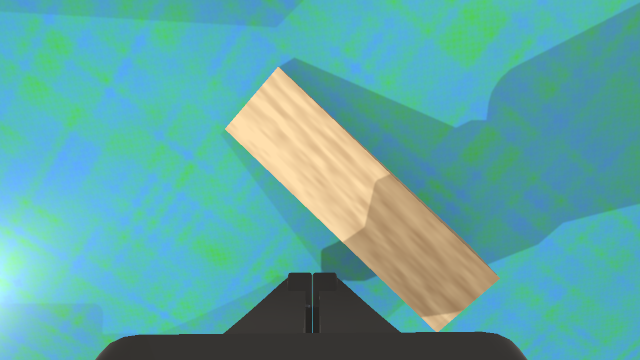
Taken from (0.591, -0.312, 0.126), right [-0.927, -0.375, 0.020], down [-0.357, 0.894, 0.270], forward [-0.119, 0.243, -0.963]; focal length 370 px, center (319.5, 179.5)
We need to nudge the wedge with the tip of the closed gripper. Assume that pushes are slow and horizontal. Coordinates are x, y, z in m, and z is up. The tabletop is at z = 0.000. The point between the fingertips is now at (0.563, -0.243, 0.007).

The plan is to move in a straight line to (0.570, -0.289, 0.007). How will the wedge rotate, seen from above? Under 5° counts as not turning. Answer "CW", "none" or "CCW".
CW
